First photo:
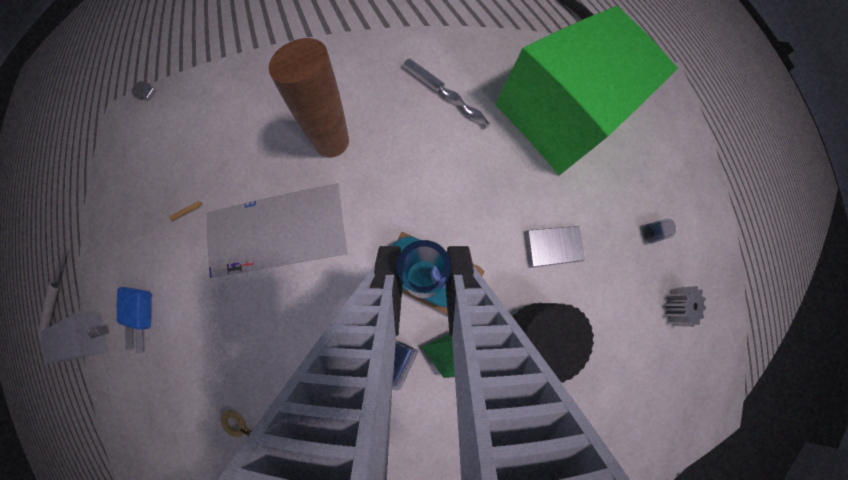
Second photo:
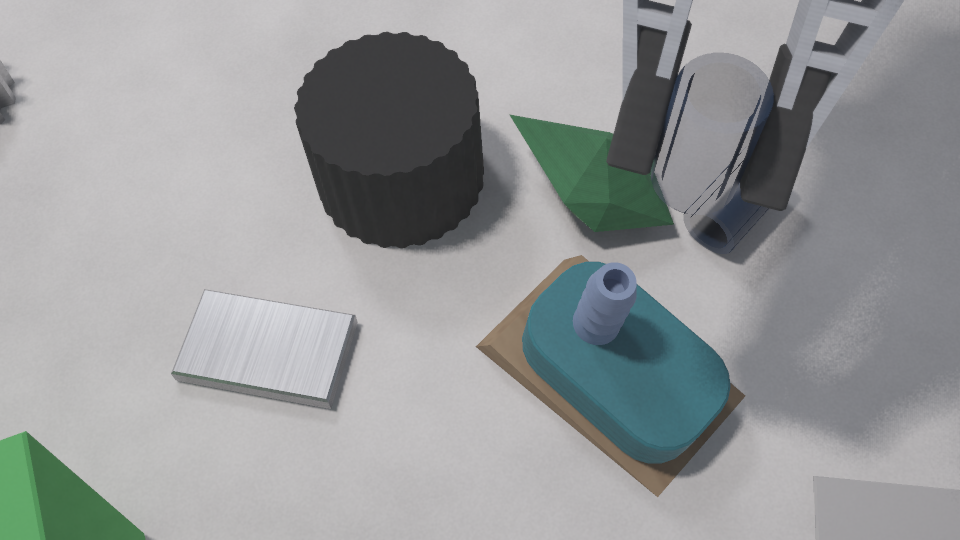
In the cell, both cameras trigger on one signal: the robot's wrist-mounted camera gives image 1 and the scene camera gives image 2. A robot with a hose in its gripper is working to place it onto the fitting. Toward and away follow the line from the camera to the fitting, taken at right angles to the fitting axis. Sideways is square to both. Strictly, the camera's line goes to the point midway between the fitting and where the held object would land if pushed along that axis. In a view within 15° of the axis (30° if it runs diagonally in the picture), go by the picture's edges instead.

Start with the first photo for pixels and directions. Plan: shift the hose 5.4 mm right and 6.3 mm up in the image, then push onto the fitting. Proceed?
No. Tilt the hose's back end 4° left, pivoting on its leading end. Then make that move, and slide it straight on.
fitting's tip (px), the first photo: (441, 272)
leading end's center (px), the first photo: (424, 276)
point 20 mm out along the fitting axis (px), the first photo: (440, 265)
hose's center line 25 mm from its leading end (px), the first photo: (424, 266)
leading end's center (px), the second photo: (693, 178)
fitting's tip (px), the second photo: (616, 281)
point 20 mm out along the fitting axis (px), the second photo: (636, 237)
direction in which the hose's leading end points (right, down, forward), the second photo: [0.00, 0.44, 0.90]
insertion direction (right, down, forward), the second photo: [-0.07, 0.40, 0.91]
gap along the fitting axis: 35.2 mm
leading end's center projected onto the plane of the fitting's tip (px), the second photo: (649, 262)
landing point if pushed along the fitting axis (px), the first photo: (429, 286)

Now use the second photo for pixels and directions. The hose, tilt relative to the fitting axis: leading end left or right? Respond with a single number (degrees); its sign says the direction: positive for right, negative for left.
+5

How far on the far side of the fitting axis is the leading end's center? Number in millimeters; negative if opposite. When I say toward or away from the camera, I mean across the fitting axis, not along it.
+7.1

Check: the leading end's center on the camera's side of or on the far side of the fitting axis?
far side
